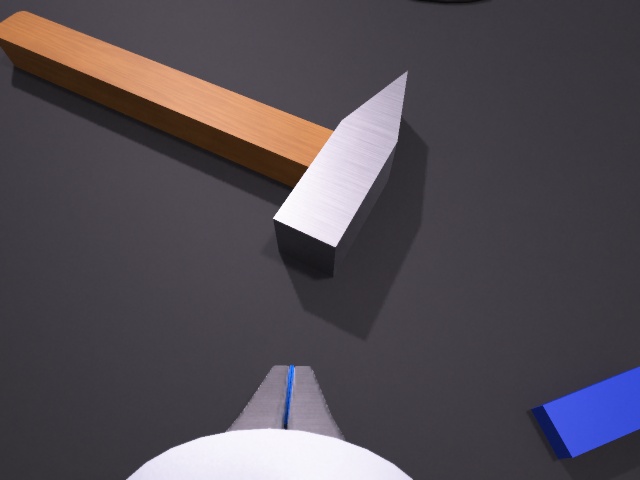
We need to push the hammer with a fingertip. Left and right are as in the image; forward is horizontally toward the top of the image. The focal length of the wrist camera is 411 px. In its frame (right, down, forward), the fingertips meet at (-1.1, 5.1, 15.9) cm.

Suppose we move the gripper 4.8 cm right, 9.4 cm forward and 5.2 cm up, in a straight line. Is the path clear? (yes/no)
yes

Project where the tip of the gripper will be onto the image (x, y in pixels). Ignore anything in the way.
(415, 96)

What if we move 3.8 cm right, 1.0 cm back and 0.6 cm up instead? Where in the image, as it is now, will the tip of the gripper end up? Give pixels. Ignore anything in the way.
(395, 397)

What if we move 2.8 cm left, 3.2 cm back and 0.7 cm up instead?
(202, 464)

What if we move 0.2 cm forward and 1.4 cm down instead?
(294, 375)
